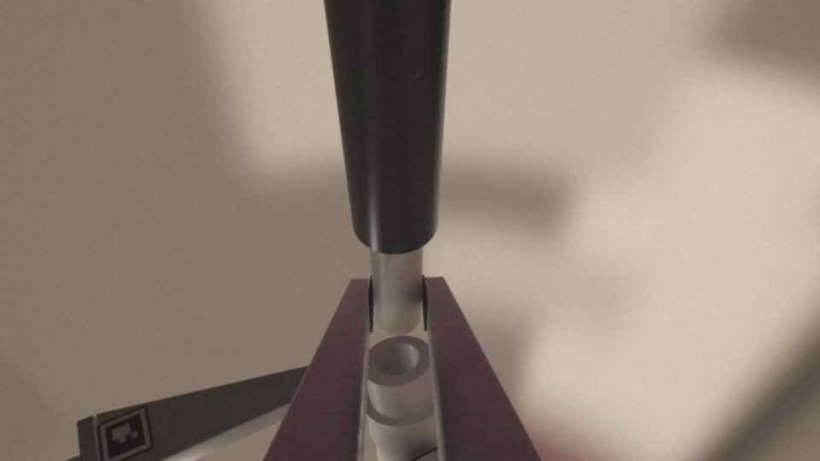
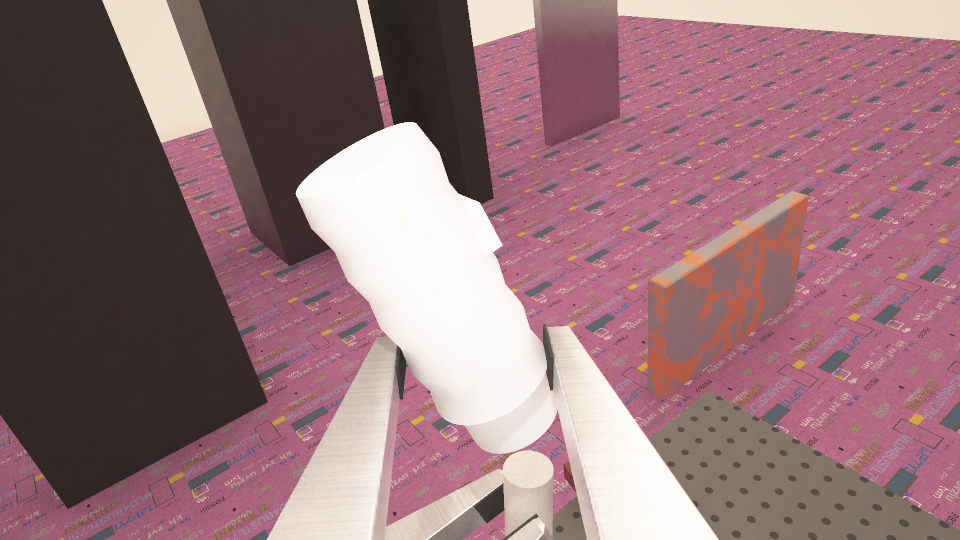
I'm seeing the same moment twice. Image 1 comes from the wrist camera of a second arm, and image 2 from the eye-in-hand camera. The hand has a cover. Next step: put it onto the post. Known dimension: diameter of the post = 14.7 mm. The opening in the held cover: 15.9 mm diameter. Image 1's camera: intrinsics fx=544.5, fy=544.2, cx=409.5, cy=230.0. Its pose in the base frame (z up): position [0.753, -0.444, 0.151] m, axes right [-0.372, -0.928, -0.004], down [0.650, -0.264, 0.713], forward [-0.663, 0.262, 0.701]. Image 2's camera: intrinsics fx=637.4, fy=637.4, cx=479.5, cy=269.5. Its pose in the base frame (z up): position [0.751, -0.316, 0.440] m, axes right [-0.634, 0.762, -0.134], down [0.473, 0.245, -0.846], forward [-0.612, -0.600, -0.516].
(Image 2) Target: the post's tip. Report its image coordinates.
[528, 468]

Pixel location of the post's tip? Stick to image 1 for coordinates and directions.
[398, 314]

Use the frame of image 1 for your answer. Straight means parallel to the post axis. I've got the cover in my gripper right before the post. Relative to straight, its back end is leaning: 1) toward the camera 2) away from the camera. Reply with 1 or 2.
1

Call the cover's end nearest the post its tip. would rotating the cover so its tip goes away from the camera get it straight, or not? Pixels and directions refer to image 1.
no

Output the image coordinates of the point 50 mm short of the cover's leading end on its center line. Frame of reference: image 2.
[426, 273]

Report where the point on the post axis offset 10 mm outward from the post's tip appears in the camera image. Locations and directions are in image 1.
[399, 330]

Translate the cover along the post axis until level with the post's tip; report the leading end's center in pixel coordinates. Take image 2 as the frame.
[516, 476]

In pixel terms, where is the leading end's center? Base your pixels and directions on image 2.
[515, 416]

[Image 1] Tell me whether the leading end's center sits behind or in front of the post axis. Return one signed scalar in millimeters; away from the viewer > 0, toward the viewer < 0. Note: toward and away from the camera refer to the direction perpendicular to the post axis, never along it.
-4.4

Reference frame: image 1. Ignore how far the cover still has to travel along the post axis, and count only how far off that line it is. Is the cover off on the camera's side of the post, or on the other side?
the camera's side

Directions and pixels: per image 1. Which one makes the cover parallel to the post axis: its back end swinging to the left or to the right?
left

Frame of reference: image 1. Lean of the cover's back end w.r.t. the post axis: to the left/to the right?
right

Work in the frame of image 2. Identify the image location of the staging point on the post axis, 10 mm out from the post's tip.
[527, 442]

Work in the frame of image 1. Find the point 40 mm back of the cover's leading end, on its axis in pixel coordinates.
[415, 437]

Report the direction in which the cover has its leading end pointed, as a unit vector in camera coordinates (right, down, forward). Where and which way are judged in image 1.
[-0.17, -0.86, -0.48]

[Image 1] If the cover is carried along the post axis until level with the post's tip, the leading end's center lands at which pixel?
[395, 327]

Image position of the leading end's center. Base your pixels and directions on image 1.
[396, 358]

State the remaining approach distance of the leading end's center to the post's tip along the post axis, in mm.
22.3 mm
